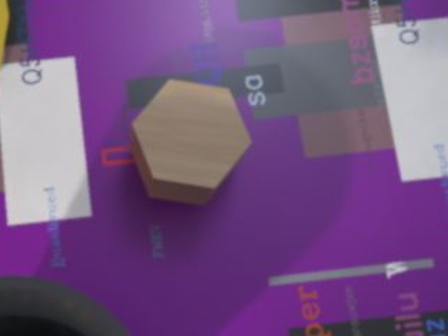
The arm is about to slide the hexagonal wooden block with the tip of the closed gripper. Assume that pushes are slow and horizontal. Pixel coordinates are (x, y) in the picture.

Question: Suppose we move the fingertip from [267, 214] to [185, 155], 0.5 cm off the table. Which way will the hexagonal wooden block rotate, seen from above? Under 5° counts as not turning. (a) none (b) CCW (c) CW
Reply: a
